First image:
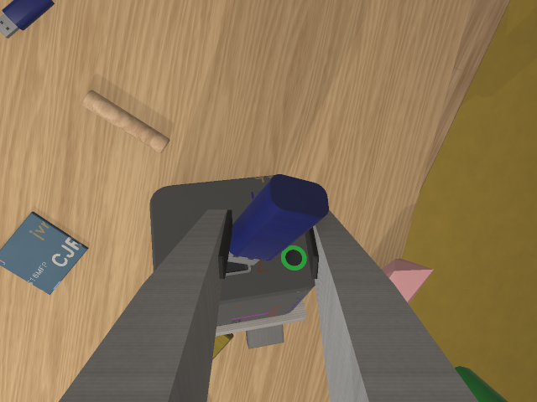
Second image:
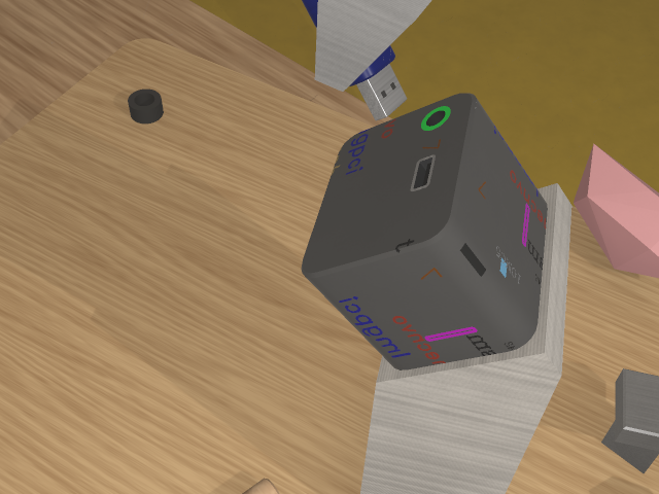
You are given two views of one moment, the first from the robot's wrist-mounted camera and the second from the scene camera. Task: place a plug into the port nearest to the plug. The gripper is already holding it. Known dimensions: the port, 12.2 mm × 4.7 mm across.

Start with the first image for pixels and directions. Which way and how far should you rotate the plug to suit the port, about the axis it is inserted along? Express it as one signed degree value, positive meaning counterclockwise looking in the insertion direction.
+11°
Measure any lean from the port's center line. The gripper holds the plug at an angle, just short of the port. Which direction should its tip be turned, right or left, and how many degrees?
Right, 18 degrees
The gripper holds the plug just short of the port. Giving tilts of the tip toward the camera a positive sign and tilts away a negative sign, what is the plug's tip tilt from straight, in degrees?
+5°
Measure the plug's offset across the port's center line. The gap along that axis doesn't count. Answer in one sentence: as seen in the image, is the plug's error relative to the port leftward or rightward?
Its error is rightward.
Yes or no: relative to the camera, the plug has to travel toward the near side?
No
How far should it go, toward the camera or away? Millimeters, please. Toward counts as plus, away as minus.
-4.1 mm
